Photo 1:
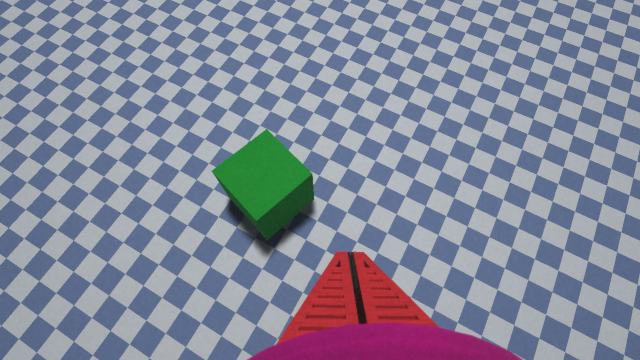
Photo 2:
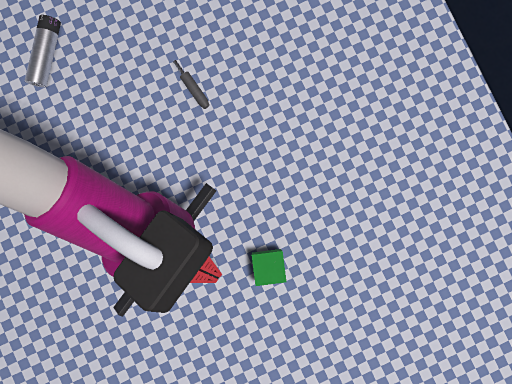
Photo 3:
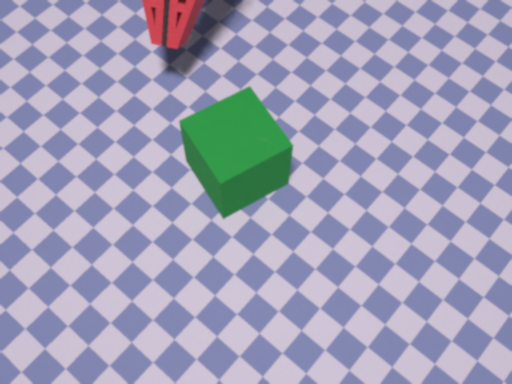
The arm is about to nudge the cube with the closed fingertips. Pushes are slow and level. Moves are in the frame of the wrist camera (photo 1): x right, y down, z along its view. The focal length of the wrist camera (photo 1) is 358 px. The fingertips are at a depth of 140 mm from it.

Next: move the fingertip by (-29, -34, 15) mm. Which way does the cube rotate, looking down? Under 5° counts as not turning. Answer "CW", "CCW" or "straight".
CCW

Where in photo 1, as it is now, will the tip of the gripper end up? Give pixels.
(280, 181)

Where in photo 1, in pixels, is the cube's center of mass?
(267, 186)

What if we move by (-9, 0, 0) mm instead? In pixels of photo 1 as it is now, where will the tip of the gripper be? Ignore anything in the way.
(327, 268)
